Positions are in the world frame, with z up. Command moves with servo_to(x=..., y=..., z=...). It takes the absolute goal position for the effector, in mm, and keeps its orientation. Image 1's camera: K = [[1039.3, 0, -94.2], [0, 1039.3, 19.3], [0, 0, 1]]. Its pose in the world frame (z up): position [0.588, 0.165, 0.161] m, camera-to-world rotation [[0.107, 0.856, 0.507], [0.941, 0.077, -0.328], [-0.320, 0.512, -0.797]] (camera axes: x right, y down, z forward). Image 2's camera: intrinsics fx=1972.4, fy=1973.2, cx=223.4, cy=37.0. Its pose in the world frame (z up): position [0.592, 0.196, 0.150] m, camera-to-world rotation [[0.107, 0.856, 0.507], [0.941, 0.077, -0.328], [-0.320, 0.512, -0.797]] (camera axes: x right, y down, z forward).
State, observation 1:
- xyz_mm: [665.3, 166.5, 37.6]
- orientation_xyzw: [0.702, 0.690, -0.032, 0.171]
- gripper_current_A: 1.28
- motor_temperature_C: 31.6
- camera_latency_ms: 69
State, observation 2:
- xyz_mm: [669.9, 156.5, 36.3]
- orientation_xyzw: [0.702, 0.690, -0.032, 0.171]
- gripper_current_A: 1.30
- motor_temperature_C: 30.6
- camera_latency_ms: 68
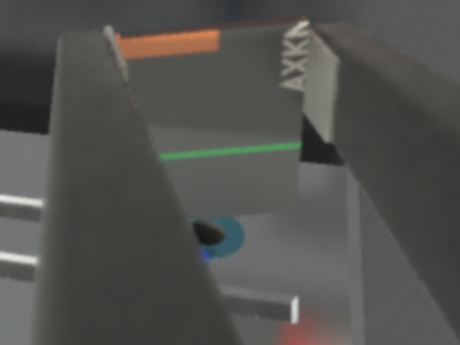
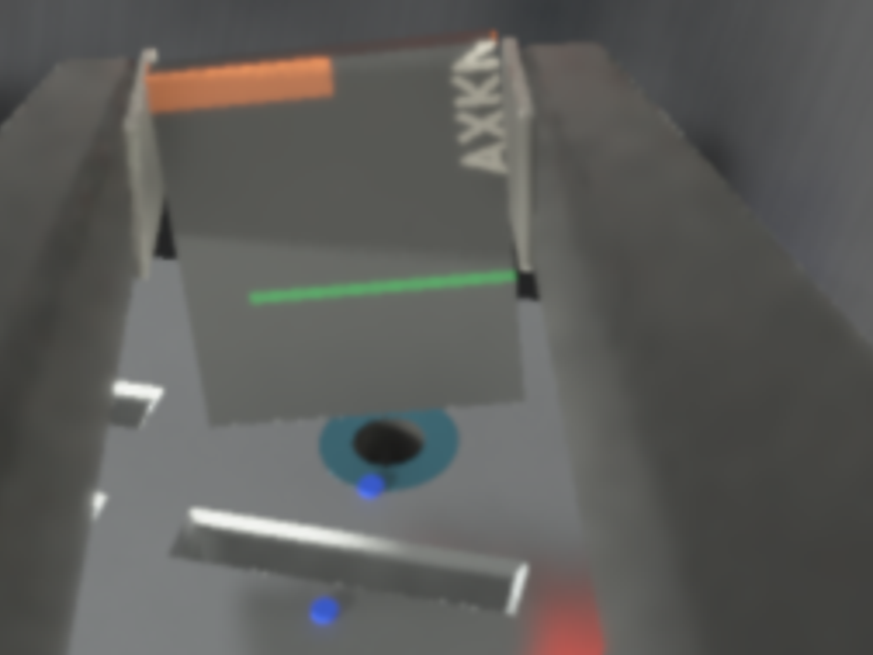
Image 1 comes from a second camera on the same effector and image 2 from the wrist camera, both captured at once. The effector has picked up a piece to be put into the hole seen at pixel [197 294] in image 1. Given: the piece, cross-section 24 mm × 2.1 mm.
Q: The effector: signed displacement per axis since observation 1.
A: [4.6, -10.0, -1.3]

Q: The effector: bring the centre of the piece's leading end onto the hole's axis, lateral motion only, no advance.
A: servo_to(x=669.9, y=155.7, z=42.7)
